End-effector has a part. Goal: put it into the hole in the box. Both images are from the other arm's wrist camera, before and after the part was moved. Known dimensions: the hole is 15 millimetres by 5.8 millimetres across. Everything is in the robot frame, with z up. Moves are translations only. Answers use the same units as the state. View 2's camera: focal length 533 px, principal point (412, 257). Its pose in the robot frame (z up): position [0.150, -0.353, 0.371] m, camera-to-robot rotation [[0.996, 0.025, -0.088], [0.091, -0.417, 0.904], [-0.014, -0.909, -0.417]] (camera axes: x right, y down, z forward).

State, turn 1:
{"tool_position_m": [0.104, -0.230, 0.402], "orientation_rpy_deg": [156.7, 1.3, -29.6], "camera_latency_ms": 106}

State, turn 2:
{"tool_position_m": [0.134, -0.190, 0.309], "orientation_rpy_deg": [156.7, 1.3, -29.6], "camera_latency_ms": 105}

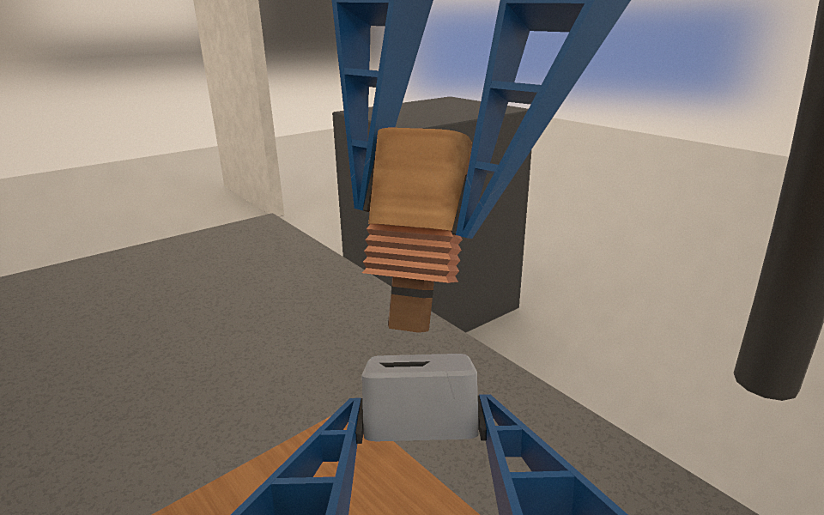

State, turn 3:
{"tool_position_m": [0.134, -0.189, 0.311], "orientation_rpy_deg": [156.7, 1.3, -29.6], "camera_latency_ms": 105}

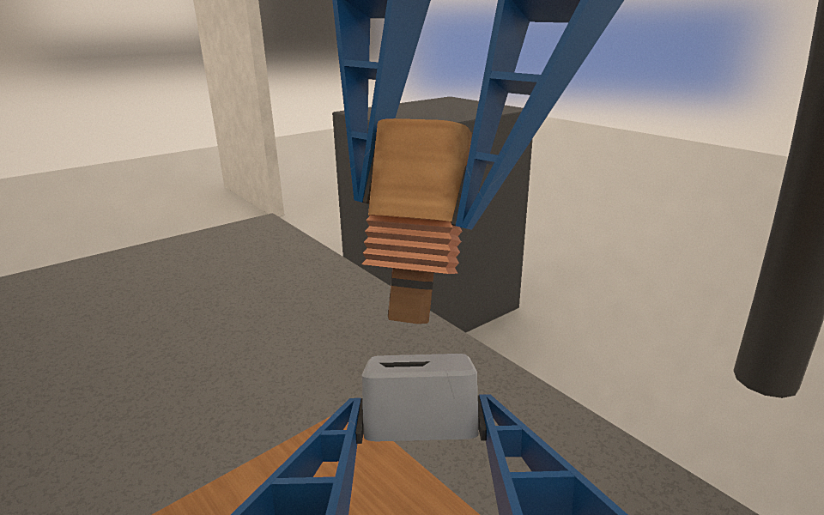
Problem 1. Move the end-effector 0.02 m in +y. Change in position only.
[0.000, 0.020, 0.000]

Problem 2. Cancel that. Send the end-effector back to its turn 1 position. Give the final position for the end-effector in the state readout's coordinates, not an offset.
[0.104, -0.230, 0.402]

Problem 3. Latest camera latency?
105 ms
